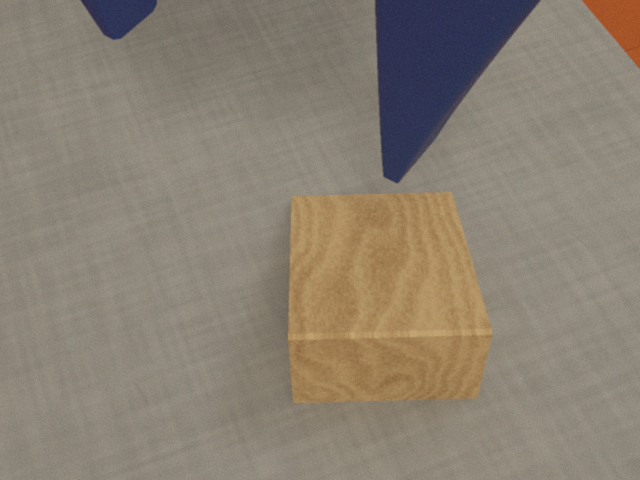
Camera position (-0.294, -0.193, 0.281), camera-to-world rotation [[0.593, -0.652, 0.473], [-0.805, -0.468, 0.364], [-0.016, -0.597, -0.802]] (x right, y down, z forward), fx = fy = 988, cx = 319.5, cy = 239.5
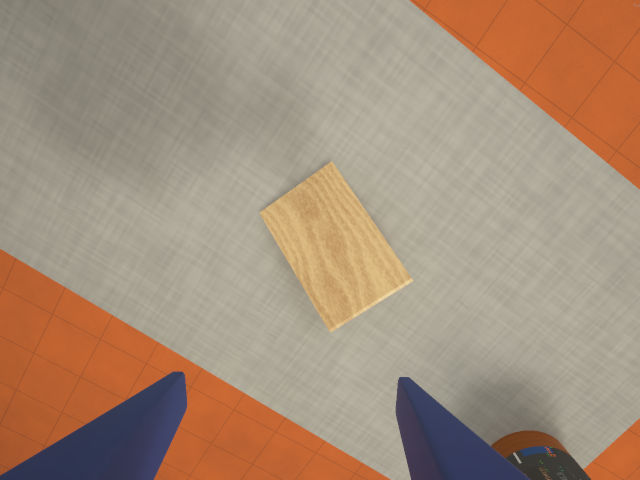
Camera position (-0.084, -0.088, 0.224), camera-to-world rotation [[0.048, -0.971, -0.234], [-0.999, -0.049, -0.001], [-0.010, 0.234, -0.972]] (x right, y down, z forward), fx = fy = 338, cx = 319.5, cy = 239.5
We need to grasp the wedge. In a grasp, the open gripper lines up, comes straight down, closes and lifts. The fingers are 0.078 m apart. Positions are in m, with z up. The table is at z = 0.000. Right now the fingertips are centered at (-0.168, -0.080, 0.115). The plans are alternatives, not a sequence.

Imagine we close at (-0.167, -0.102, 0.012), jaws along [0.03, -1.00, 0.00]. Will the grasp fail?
Yes.

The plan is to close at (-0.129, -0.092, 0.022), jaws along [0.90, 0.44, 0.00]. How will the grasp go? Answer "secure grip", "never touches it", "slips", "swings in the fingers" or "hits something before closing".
hits something before closing

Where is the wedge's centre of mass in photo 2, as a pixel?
(341, 256)
